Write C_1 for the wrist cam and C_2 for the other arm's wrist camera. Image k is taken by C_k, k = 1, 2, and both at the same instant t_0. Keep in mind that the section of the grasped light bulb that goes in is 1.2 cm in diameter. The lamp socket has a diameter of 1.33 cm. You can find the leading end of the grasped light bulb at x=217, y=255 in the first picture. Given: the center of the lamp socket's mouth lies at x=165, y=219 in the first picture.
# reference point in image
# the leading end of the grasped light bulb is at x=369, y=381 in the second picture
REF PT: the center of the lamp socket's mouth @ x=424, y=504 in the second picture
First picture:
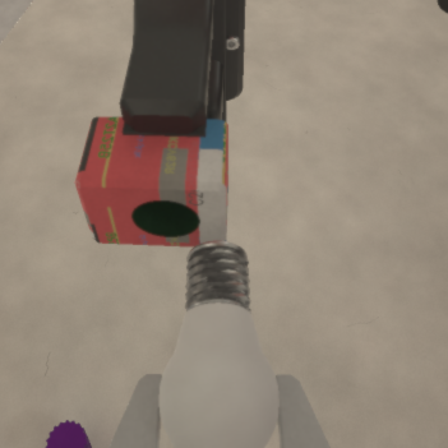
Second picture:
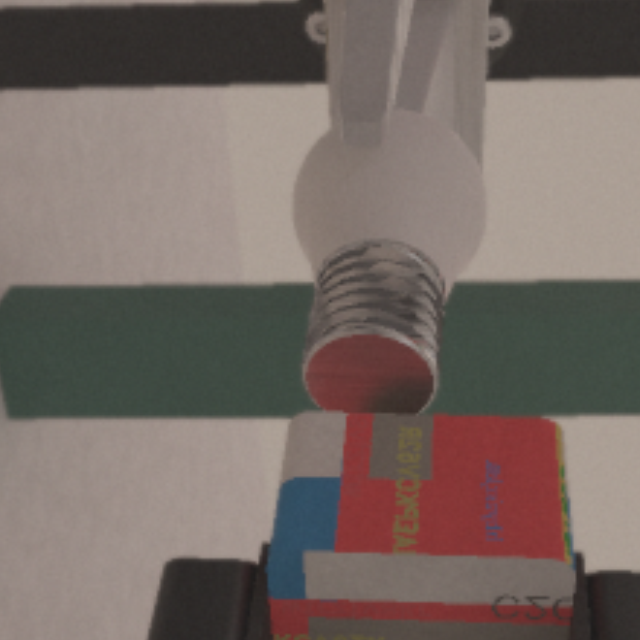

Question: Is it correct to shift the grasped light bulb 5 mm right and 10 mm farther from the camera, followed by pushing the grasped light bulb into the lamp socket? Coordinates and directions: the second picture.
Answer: No. Tilt the grasped light bulb's back end 3.0° farther from the camera, pivoting on its leading end. Then make that move, and slide it straight in.
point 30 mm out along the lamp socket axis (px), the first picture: x=144, y=391
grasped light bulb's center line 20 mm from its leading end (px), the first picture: x=218, y=366
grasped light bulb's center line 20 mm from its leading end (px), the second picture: x=386, y=235
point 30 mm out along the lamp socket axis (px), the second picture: x=431, y=293
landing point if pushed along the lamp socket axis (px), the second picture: x=366, y=417
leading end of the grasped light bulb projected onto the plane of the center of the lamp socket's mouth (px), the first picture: x=218, y=234
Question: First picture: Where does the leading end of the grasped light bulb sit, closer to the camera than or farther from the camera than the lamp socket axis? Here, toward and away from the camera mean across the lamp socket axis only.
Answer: farther
